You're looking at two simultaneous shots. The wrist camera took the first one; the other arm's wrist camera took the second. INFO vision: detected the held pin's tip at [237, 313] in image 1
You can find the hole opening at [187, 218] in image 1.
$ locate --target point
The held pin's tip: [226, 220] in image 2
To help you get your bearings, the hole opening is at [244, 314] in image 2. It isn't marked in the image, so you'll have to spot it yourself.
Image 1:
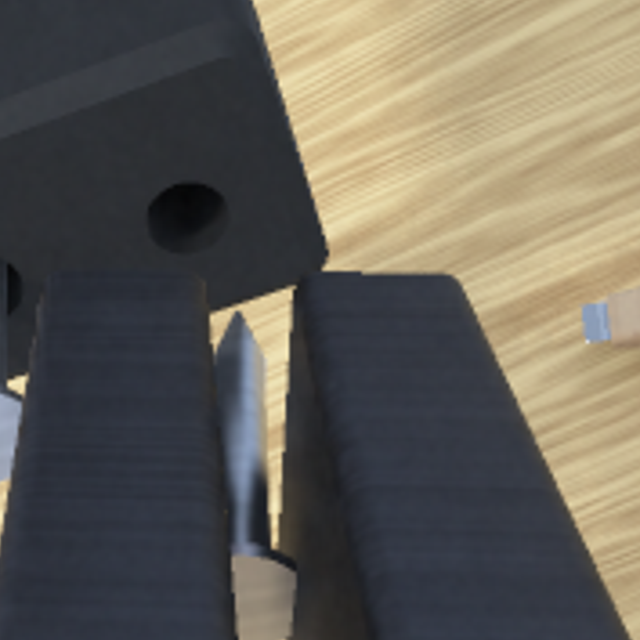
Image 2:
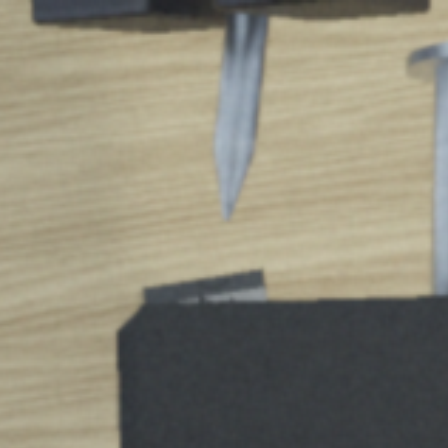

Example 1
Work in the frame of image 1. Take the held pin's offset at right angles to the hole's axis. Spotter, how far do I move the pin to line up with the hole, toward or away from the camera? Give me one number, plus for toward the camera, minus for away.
+3.9 mm
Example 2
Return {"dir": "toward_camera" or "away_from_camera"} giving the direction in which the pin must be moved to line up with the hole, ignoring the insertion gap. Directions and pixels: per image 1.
{"dir": "toward_camera"}
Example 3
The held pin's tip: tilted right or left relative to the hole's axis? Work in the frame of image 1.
Right
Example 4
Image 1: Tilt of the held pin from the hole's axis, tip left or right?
Right
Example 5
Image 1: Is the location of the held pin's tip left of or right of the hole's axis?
Right
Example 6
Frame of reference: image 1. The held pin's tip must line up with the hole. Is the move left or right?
Left
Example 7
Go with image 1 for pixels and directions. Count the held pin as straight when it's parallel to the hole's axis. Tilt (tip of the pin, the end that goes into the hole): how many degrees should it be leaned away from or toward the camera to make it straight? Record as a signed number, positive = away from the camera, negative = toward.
3°
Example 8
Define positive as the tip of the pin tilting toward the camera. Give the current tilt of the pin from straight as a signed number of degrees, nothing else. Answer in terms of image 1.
3
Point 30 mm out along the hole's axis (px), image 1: [231, 467]
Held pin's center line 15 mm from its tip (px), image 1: [239, 451]
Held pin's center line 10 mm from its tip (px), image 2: [239, 94]
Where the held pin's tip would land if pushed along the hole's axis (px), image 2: [227, 319]
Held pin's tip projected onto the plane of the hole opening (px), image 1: [225, 255]
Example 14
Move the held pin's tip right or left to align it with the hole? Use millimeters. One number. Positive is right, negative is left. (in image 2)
1.4
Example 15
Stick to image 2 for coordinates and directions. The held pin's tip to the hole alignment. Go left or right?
Right
